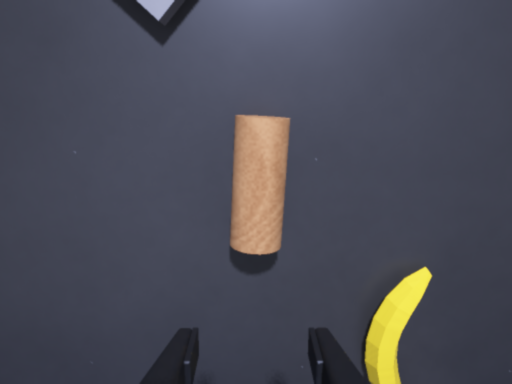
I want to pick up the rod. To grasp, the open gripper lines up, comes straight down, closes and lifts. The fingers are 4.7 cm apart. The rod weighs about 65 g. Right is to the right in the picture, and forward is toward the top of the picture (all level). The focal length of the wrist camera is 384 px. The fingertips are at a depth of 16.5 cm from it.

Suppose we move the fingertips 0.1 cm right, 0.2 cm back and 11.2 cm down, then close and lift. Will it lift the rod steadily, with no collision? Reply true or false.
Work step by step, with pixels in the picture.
Open fingertips: [222, 247] and [288, 247]
Their height above the table: 3.3 cm
Way in: clear.
The fingers overlap it by 0.6 cm from their tips.
They meet a corner or a slope.
That's too steep for friction to hold.
Answer: false

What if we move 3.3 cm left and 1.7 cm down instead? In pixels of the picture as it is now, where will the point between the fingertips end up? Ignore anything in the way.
[182, 319]

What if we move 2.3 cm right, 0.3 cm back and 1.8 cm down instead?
[301, 324]

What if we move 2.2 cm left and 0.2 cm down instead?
[201, 338]

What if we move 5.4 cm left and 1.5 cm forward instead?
[125, 309]

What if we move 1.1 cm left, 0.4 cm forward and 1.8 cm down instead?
[230, 309]

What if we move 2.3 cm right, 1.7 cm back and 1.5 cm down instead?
[302, 352]

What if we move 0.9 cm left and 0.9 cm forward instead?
[232, 322]
